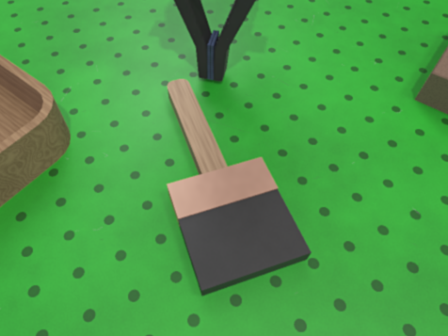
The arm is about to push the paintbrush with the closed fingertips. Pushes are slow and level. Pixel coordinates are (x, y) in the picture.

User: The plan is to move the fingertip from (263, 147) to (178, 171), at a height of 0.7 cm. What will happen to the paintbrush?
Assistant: It slides, and turns counterclockwise by about 25° (seen from above).
